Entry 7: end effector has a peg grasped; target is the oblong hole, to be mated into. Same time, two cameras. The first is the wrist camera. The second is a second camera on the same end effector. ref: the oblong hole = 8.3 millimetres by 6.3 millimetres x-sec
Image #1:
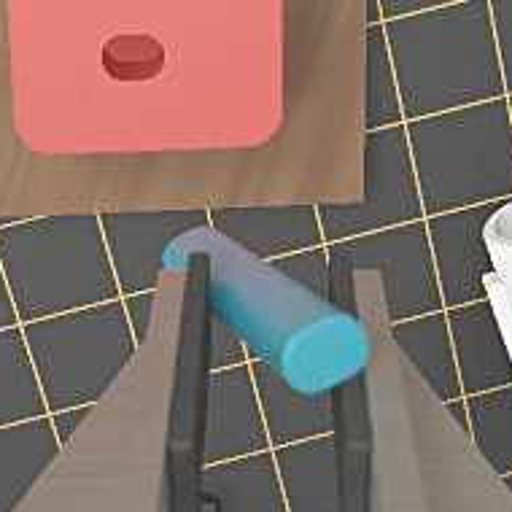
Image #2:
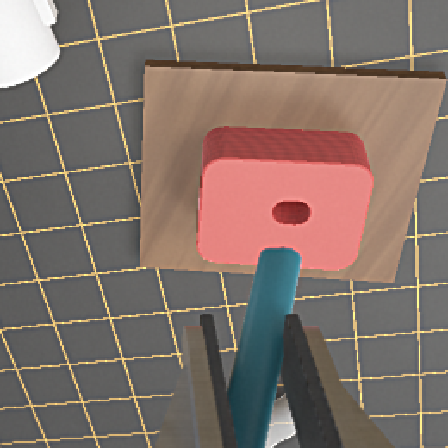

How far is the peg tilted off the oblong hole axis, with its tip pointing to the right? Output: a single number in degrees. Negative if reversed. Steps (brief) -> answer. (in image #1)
Tip at (194, 253)
30 mm back along its center line: (275, 315)
If it were straight, that would be at (211, 383)
The difference has a component of 69.1 px to the right
At about 11.22 px/mm, that's 69.1 / 11.22 = 6.2 mm
Its back end leans asin(6.2 / 30) = 12° that way, so its tip points to the left
=> -12

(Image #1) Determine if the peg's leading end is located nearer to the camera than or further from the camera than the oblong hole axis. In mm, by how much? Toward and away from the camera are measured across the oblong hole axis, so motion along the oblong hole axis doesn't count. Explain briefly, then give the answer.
Image #1: tip at (194, 253), oblong hole at (133, 58)
Image #2: tip at (280, 256), oblong hole at (291, 213)
Let g be the gap along the axis, d the offset away from image #1's camera, and s the offset to the right in image #1
s ≈ 5.4 mm
In image #1 it looks 21.8 mm out along the axis: 0.24 g + 0.97 d - 0.06 s = 21.8
In image #2 it looks 7.3 mm out along the axis: 0.59 g - 0.8 d - 0.14 s = 7.3
Solving: g = 33.4 mm, d = 14.5 mm
=> 14.5 mm further

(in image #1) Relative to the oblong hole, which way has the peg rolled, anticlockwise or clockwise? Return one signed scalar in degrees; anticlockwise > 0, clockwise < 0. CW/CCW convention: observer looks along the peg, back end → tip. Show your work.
Across its tip, its midline runs from (164, 268) to (224, 239)
Matched to the oblong hole, that would run from (162, 257) to (226, 250)
So it's rolled about 20° anticlockwise
=> +20

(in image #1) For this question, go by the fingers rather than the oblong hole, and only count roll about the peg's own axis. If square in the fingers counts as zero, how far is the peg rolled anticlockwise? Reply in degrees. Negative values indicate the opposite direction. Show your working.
Across its tip, its midline runs from (164, 268) to (224, 239)
Square in the fingers, that would run from (162, 255) to (226, 251)
So it's rolled about 22° anticlockwise
=> +22

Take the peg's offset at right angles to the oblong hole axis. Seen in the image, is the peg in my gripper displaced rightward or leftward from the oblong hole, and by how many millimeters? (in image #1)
Rightward, 5.4 mm

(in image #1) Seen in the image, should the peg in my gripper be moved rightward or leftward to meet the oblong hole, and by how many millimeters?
Leftward, 5.4 mm

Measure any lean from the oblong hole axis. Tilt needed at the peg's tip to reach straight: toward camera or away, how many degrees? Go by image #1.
Toward, 11°

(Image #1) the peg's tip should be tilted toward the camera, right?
yes
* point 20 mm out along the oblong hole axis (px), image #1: (134, 99)
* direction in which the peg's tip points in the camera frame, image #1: [-0.29, -0.08, 0.95]
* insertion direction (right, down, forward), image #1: [-0.10, -0.28, 0.95]
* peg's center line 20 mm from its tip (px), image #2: (260, 348)
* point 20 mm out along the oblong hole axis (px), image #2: (299, 272)
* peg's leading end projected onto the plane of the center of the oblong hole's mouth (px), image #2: (270, 155)
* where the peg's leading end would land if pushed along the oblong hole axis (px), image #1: (182, 158)
